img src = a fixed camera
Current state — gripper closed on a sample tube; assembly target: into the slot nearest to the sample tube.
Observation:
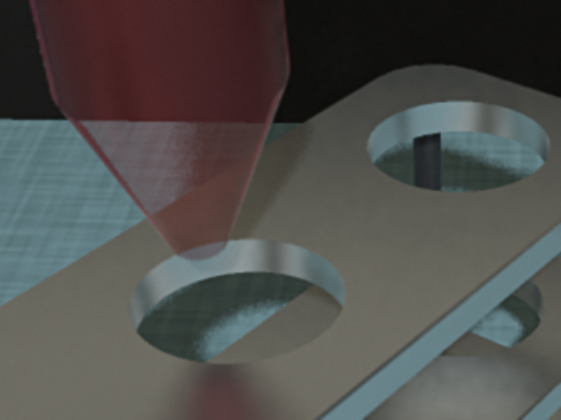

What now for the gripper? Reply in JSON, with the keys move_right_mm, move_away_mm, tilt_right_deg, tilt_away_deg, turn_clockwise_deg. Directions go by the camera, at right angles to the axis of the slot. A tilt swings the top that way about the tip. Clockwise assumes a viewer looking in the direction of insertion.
{"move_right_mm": 4.1, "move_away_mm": 1.5, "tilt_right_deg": 1, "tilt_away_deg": 3, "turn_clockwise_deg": 0}

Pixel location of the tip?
(199, 244)

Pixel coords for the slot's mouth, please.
(238, 298)

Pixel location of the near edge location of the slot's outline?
(247, 362)

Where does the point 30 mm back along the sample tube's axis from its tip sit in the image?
(165, 37)

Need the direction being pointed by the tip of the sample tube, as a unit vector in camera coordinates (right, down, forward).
[-0.01, 0.74, 0.67]

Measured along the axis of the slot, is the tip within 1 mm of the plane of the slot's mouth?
no

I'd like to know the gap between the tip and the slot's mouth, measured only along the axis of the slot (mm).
10.2 mm

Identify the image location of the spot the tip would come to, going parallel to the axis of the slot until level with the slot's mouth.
(208, 307)

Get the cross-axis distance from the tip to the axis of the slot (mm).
4.3 mm
